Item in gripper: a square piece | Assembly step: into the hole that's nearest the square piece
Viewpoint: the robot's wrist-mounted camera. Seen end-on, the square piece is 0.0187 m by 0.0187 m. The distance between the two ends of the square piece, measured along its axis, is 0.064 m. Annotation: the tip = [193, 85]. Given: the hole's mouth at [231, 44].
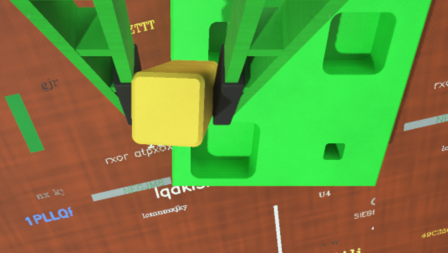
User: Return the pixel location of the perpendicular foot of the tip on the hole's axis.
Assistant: [242, 84]

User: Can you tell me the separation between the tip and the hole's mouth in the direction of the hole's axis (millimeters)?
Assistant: 44 mm

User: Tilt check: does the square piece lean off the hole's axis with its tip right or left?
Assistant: right

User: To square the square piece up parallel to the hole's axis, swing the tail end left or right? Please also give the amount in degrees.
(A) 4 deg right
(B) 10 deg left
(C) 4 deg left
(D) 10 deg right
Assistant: A

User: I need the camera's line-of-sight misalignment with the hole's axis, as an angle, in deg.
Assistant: 21 deg

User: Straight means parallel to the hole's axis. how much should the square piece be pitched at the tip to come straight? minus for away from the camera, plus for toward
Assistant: +20°

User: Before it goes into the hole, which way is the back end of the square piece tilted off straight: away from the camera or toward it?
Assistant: The back end is tilted 20° toward the camera.

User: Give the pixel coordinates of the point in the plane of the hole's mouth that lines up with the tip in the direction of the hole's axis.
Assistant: [191, 45]

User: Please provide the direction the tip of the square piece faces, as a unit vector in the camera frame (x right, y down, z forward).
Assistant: [0.14, -0.27, 0.95]

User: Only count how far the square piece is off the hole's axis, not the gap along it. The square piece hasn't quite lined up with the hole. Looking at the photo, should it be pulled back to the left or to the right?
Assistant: It should be pulled back to the right.

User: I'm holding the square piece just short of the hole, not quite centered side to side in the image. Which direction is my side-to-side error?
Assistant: Leftward.

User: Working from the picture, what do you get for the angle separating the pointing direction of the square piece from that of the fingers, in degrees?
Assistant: 29 deg

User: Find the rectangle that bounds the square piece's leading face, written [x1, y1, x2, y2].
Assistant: [172, 62, 215, 107]
